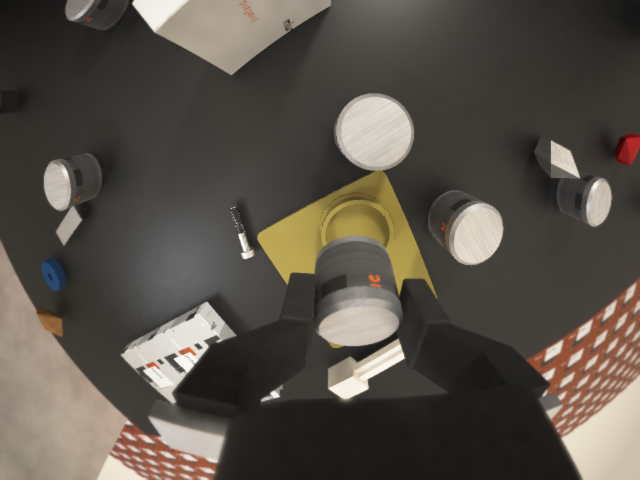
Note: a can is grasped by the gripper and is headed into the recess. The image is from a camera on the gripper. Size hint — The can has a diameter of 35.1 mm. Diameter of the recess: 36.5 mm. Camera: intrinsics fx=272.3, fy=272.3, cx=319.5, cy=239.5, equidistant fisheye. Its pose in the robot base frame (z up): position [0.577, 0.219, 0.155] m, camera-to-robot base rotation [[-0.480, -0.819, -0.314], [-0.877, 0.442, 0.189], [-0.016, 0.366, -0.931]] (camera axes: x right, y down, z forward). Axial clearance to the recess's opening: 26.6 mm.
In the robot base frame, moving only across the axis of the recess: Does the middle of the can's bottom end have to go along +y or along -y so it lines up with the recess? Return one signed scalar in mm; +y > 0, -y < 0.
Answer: -6

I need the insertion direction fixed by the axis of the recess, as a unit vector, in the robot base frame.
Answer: [0.00, 0.00, -1.00]

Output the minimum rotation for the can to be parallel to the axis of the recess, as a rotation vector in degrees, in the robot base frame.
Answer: [9, 18, 0]

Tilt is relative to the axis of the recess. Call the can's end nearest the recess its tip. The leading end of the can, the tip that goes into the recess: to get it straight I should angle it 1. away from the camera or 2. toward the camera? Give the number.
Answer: 1

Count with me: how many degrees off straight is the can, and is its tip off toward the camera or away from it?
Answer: 20 degrees, toward the camera.

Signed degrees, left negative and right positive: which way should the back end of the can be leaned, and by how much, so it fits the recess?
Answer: +5°

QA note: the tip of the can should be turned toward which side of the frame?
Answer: Left

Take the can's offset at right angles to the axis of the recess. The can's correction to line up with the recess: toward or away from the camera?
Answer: Toward

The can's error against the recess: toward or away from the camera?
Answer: Away
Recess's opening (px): (358, 235)
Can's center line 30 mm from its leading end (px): (357, 314)
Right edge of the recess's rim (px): (389, 227)
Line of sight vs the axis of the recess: 22°
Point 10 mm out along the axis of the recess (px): (360, 242)
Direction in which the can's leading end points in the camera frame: [0.00, -0.67, 0.74]
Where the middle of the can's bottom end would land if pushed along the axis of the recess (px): (347, 240)
